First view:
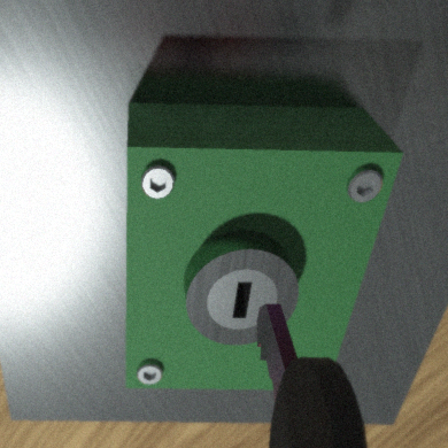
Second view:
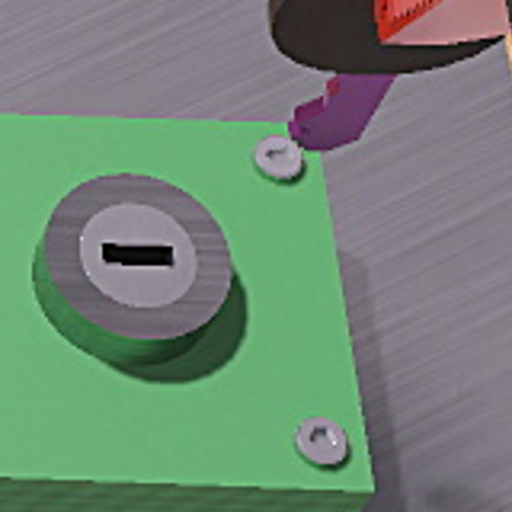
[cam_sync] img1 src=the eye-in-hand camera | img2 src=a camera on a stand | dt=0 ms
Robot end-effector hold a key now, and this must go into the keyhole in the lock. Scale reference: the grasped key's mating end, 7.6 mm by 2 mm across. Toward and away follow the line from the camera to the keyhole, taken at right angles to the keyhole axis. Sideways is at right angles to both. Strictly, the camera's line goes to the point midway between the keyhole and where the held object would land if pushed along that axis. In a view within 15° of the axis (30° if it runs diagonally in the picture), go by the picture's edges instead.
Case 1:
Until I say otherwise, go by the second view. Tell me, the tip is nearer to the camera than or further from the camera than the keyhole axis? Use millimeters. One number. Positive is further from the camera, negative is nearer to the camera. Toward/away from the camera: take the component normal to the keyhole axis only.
+9

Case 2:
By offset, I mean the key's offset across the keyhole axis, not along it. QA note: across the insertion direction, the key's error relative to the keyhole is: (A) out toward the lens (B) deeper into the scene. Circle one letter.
B

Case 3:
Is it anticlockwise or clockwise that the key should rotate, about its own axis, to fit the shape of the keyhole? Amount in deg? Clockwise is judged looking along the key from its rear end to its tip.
0 degrees
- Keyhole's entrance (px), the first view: (242, 300)
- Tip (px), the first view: (265, 314)
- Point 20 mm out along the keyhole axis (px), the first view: (257, 366)
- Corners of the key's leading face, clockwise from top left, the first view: (259, 307), (273, 307), (270, 320), (256, 320)
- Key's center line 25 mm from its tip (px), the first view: (299, 437)
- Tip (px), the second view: (314, 143)
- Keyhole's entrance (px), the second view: (137, 255)
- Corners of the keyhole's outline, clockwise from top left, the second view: (101, 243), (171, 246), (174, 266), (103, 264)
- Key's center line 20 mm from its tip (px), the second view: (366, 53)
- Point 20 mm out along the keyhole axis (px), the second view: (177, 176)
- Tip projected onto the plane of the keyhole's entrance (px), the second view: (256, 244)
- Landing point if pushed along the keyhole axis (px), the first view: (242, 232)
